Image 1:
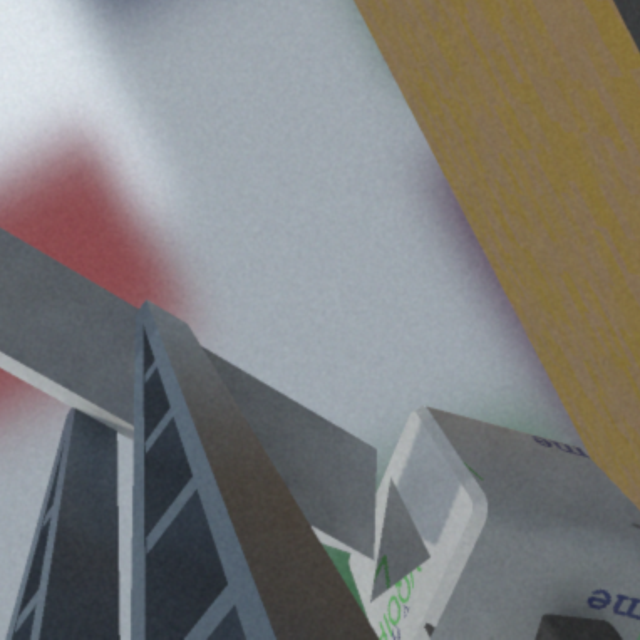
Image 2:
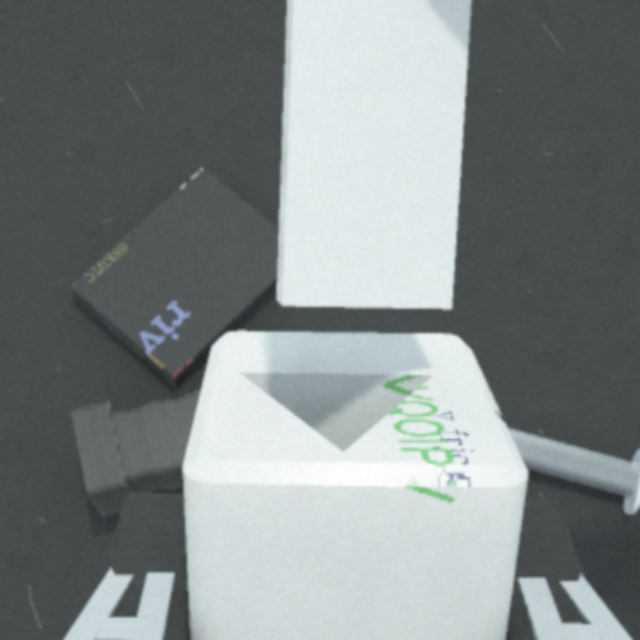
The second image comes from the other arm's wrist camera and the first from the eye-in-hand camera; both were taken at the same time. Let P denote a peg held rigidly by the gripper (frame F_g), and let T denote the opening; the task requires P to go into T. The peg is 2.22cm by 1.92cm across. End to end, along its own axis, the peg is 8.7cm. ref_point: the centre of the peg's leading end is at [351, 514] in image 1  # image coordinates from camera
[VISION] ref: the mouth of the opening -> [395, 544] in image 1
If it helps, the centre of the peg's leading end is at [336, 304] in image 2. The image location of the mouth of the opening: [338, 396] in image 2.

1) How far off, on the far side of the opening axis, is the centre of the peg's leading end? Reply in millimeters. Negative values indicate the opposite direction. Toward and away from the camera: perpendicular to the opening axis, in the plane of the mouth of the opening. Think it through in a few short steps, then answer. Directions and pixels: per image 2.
Image 2: leading end at [336, 304], opening at [338, 396]
Image 1: leading end at [351, 514], opening at [395, 544]
Let g be the gap along the axis, d the offset away from image 2's camera, and s the offset to the right in image 2
s ≈ -0.5 mm
In image 2 it looks 10.3 mm out along the axis: 0.91 g + 0.41 d = 10.3
In image 1 it looks -3.1 mm across the axis (down is positive): -0.82 d + 0.58 s = -3.1
Solving: g = 9.8 mm, d = 3.4 mm
Final answer: 3.4
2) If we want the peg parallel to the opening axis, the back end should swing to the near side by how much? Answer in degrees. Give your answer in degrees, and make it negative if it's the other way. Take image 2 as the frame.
17
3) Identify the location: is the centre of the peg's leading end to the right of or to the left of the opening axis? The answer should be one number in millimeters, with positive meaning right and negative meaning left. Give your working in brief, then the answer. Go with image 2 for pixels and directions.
Leading end at [336, 304], opening at [338, 396]
Gap along the axis ≈ 9.7 mm
Pushed straight in, it lands at [334, 384]
Its miss has a component of 4.4 px left
Scale that way ≈ 8.8 px/mm
Offset = 4.4 / 8.8 = 0.5 mm
Final answer: -0.5
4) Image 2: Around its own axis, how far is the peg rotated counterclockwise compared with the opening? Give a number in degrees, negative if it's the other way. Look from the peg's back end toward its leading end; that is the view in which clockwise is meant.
-28
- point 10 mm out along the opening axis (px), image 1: [344, 531]
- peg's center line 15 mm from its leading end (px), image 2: [343, 165]
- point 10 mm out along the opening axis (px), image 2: [341, 311]
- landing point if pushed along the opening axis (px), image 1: [402, 527]
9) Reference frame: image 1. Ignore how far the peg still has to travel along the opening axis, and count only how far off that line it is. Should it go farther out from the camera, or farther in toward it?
Farther out from the camera, 1.6 mm.
